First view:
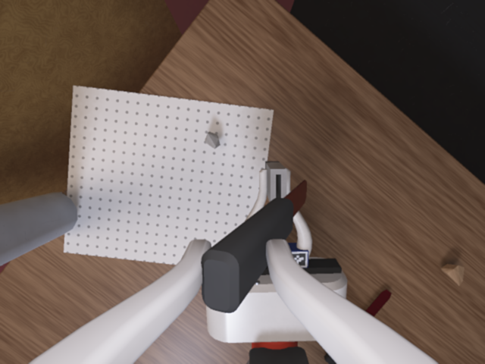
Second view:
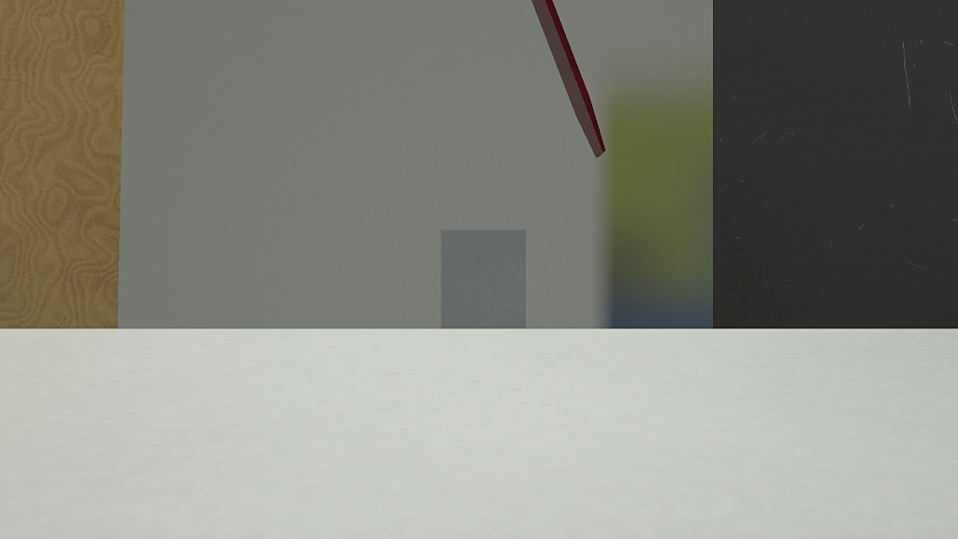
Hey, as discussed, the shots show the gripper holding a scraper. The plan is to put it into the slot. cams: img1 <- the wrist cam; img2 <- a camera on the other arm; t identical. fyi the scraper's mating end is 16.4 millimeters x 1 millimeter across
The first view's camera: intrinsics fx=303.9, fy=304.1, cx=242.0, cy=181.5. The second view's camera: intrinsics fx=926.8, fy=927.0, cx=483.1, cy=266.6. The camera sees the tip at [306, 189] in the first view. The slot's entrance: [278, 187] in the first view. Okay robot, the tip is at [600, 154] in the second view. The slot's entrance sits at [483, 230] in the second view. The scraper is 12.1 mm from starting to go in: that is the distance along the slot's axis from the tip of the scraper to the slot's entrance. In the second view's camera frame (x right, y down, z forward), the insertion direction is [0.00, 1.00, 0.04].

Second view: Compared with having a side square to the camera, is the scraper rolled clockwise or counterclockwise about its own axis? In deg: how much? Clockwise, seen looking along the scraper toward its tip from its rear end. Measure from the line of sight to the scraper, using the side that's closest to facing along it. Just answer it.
7° counterclockwise

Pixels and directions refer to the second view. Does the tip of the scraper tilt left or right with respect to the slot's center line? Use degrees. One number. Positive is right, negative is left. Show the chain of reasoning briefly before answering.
Tip at [600, 154]
20 mm back along its center line: [555, 37]
If it were straight, that would be at [601, 28]
The difference has a component of 45.8 px left
At about 6.31 px/mm, that's 45.8 / 6.31 = 7.3 mm
Its rear end leans asin(7.3 / 20) = 21° that way, so its tip points right
=> 21
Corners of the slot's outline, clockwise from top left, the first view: [275, 174], [281, 174], [281, 199], [276, 199]
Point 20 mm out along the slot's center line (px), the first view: [281, 192]
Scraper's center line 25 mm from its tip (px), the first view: [299, 196]
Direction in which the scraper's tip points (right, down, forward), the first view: [0.36, -0.16, 0.92]
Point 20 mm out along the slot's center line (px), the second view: [483, 104]
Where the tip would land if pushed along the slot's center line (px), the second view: [600, 230]
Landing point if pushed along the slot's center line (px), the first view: [303, 186]

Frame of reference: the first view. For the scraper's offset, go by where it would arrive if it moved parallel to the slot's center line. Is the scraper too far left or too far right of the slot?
right

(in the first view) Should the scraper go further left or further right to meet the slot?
left
